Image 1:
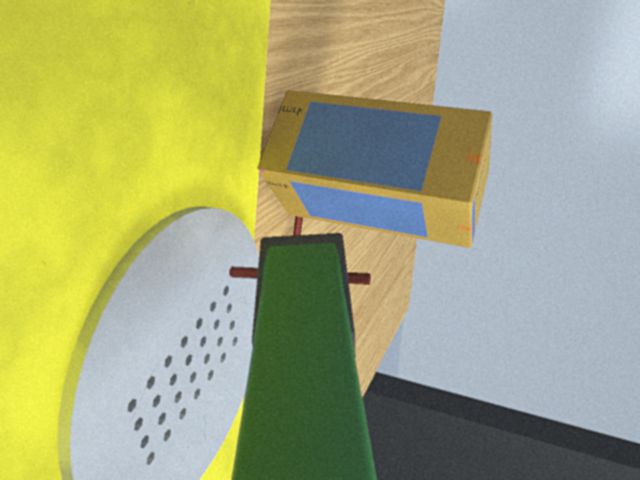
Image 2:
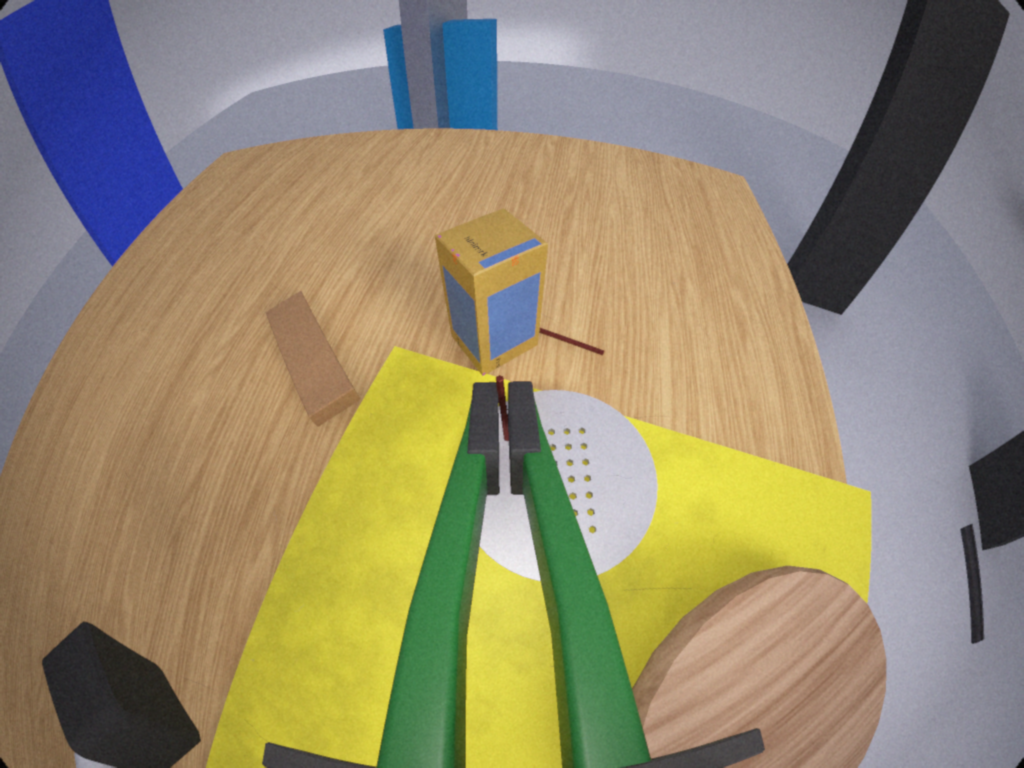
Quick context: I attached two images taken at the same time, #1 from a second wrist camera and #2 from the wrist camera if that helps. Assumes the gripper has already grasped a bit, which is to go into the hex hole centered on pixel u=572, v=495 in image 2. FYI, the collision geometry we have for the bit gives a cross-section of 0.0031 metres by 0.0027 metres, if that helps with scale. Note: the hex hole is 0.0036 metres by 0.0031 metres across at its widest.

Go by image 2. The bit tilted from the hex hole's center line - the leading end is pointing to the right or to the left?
right

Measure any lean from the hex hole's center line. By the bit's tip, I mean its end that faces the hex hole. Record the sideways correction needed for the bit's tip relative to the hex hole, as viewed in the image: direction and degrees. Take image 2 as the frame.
Left, 6.3°

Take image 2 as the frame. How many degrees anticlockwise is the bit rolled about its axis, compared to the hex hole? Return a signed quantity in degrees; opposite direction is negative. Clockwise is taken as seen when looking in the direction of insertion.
0.0

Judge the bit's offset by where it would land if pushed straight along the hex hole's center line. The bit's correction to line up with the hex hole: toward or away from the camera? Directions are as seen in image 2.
Toward

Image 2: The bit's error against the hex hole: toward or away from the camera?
Away

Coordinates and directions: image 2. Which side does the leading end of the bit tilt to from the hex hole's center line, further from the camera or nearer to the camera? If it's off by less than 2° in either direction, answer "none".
nearer

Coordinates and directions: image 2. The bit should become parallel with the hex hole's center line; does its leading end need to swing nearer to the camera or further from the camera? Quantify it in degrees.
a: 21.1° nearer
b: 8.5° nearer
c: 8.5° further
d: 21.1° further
c

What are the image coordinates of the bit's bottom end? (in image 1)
[230, 271]

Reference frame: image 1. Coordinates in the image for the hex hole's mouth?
[178, 397]

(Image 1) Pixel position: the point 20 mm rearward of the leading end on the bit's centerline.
[304, 275]

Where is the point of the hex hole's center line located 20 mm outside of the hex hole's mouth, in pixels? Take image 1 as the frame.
[245, 419]

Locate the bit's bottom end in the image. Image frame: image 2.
[507, 438]

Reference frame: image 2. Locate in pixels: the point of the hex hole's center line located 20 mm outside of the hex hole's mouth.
[581, 481]

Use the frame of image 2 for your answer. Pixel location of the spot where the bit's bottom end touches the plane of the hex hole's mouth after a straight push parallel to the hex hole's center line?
[507, 444]

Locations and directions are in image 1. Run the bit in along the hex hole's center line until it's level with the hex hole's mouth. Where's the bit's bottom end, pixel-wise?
[209, 267]
